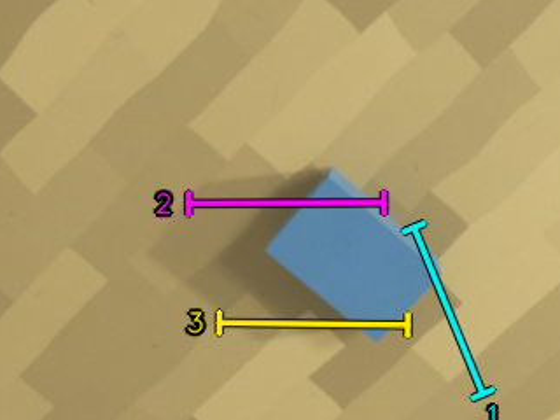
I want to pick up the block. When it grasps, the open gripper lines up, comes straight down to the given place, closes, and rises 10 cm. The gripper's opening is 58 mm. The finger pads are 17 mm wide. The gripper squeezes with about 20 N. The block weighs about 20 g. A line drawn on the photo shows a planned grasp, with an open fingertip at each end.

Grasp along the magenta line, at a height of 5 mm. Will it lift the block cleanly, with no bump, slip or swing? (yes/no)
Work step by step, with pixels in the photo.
Open fingertips: (188, 203) and (384, 202)
Way in: a finger hits the block at (385, 225).
Answer: no
